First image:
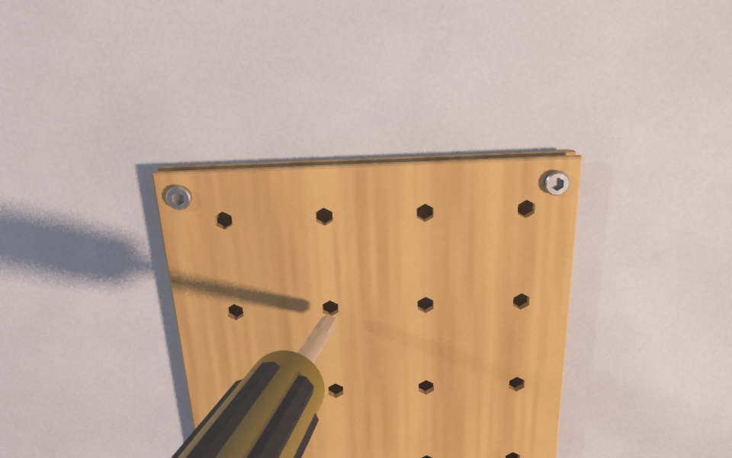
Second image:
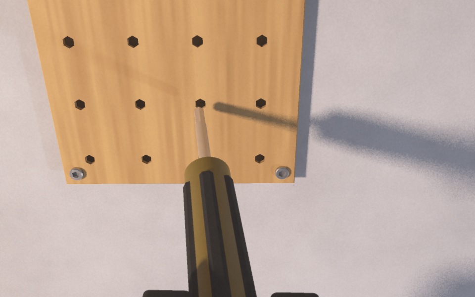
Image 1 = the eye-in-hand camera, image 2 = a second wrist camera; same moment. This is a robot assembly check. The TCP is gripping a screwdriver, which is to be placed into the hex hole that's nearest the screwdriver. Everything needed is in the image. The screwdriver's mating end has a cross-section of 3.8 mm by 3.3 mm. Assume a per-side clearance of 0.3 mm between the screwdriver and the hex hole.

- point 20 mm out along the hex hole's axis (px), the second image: [195, 124]
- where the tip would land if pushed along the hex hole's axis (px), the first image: [330, 307]
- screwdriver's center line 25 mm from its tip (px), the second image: [204, 152]
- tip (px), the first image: [328, 321]
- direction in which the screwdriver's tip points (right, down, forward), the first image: [0.15, -0.17, 0.97]
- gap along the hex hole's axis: 6.7 mm
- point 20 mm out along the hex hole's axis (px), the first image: [325, 353]
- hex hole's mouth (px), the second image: [200, 104]
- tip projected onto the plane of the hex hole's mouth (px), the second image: [200, 104]
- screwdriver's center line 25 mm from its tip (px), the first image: [302, 362]
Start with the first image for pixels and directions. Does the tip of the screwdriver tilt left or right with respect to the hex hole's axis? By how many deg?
right, 10°
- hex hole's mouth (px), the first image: [330, 308]
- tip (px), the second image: [198, 110]
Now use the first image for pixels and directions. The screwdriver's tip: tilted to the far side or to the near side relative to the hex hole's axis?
far side
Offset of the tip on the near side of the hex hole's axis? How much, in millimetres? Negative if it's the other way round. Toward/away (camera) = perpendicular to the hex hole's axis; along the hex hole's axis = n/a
0.2
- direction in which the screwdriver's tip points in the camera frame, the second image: [-0.14, -0.59, 0.79]
